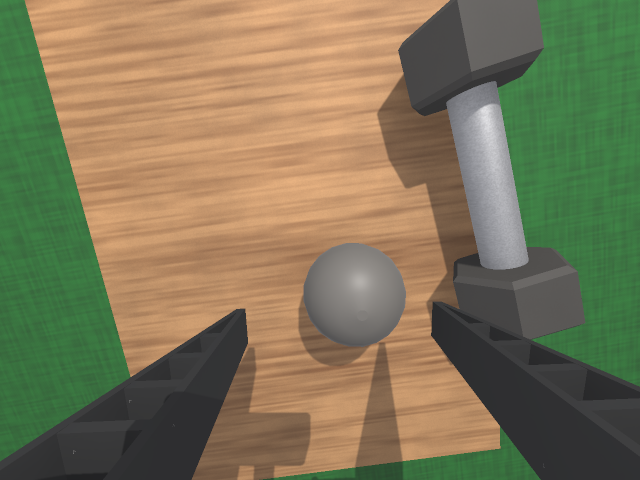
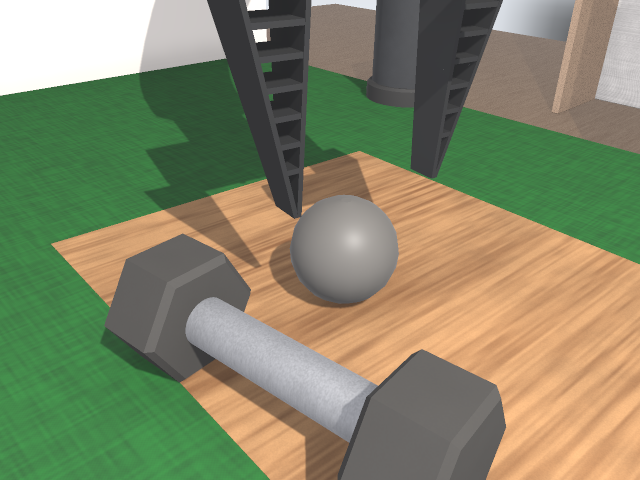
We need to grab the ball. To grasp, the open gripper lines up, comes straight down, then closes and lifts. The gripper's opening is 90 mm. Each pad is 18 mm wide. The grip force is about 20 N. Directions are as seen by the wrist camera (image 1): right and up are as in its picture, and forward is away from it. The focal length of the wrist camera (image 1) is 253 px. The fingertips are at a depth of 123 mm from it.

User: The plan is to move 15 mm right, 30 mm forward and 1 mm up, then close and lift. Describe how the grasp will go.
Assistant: It's held firmly, and lifts cleanly.

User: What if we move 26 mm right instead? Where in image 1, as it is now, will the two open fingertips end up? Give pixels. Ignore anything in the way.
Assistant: [300, 325] and [484, 318]
